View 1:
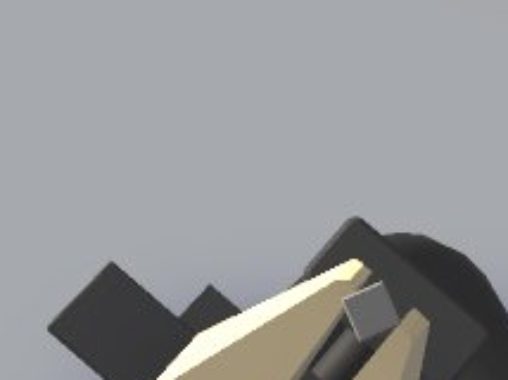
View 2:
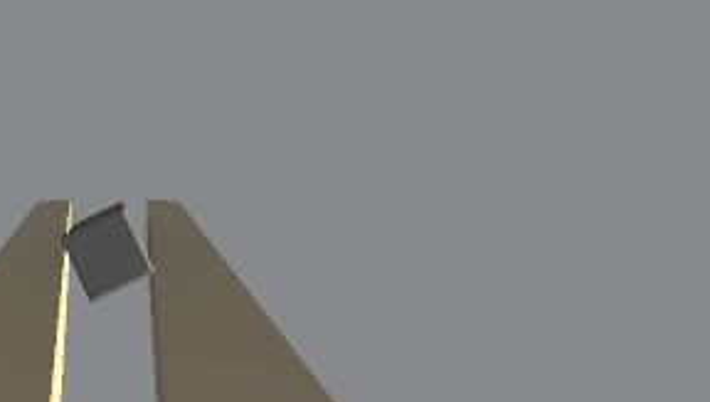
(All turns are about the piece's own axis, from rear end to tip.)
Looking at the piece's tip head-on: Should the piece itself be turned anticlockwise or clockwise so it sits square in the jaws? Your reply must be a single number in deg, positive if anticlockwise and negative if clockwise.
26
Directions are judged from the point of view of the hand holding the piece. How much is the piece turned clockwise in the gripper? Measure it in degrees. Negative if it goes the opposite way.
-26
